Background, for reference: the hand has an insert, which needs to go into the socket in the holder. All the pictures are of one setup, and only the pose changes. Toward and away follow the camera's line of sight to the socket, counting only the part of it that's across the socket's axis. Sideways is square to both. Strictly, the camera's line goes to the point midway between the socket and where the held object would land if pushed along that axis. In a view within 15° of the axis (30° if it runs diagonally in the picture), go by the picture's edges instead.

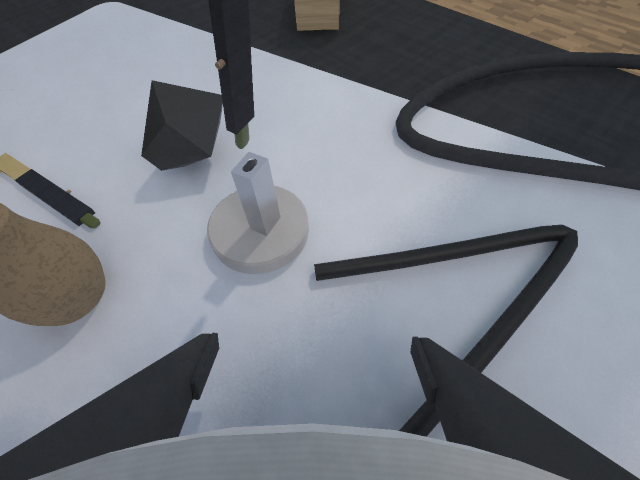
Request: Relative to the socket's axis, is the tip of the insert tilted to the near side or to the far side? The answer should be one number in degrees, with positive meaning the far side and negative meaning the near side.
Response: +4
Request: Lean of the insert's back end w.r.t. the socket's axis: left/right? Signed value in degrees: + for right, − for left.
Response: +8
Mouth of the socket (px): (249, 165)
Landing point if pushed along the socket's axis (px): (250, 173)

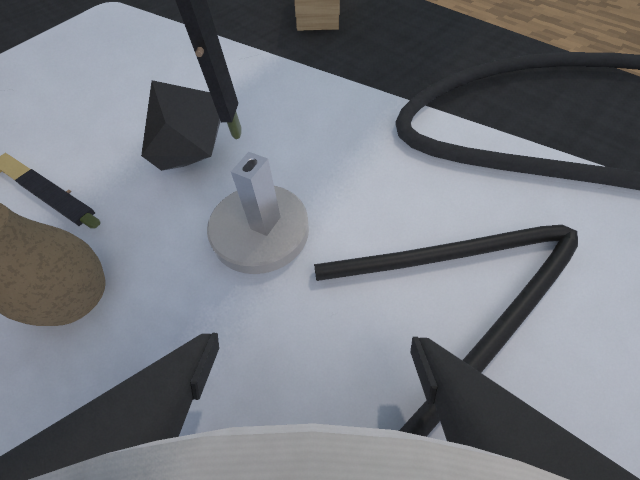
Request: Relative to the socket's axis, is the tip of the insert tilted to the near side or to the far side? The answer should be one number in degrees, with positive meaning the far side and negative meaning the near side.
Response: -2
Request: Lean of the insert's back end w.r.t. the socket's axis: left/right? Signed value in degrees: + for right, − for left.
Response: -2
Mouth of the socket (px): (249, 165)
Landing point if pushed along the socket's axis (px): (245, 163)

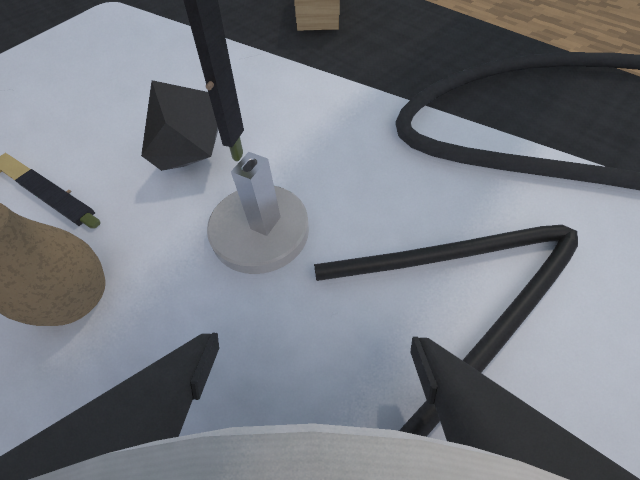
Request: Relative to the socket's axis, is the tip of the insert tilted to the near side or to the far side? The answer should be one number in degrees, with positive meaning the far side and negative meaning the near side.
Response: -3
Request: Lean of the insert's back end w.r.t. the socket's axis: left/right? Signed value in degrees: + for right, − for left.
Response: +3
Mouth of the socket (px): (249, 165)
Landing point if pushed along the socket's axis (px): (239, 160)

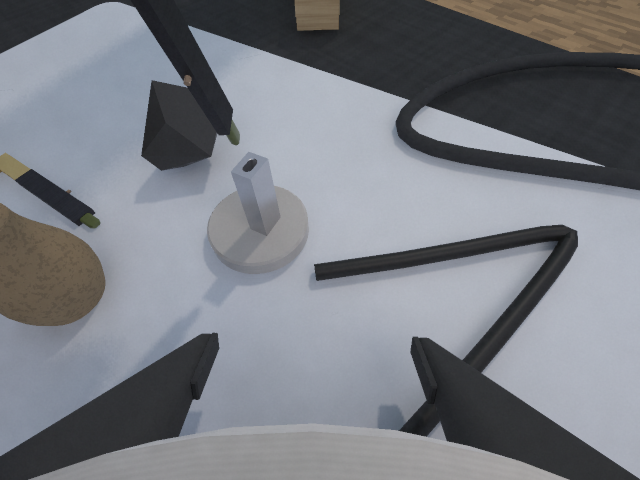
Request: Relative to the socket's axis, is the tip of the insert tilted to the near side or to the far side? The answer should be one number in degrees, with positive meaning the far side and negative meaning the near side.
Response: +8
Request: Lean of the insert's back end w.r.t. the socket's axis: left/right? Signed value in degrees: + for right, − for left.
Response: -10
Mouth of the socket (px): (249, 165)
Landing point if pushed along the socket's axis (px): (244, 166)

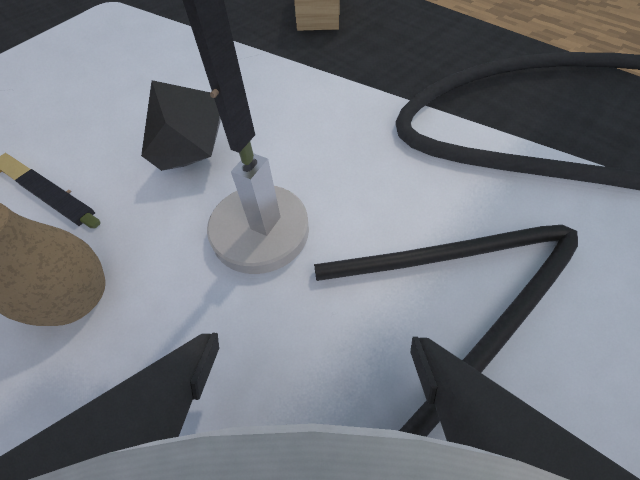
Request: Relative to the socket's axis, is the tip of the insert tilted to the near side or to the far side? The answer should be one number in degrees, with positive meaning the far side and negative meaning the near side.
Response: 0
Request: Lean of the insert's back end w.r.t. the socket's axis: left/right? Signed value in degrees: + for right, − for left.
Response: 0
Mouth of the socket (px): (249, 165)
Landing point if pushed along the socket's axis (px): (249, 165)

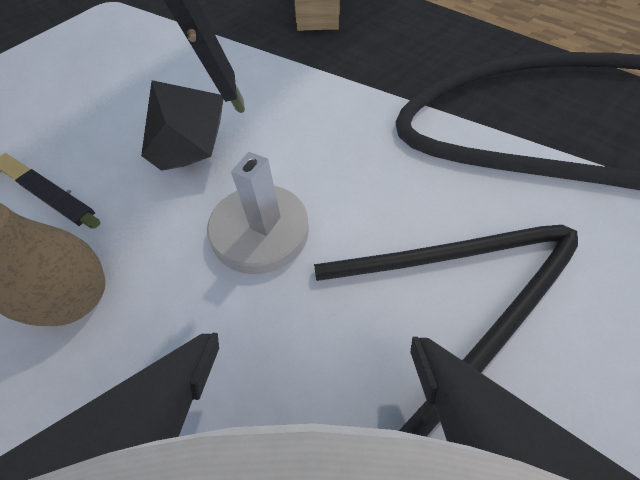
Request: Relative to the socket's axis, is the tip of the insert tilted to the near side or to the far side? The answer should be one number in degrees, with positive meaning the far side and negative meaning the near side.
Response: +11
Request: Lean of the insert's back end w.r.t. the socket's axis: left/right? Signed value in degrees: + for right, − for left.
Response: -11
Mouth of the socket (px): (249, 165)
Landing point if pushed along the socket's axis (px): (255, 164)

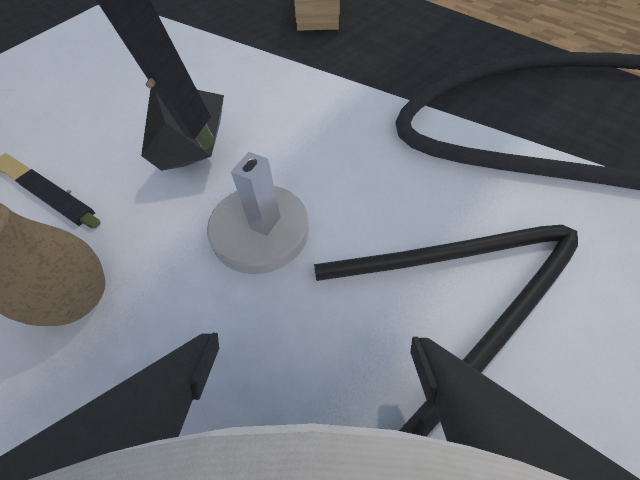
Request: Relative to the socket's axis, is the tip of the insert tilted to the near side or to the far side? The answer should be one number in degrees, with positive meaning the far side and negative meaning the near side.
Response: +8
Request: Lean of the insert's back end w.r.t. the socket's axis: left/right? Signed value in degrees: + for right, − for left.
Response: -7
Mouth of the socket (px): (249, 165)
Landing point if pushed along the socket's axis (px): (217, 166)

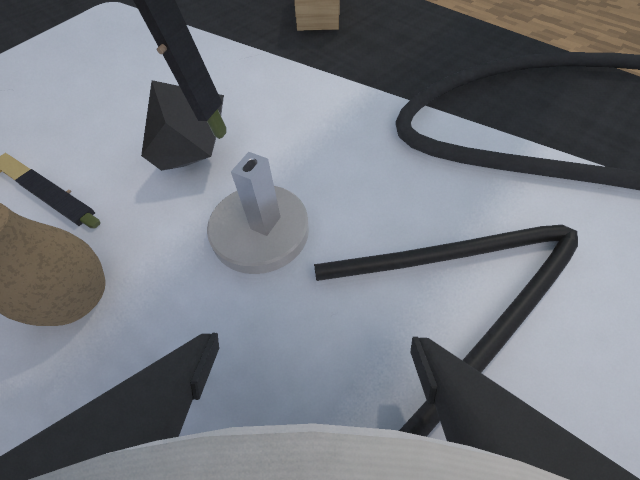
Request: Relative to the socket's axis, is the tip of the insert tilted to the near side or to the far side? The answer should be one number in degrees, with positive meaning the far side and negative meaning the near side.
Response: -9
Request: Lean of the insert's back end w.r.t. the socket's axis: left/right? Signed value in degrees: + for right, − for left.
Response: -8
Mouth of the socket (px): (249, 165)
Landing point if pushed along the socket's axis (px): (231, 163)
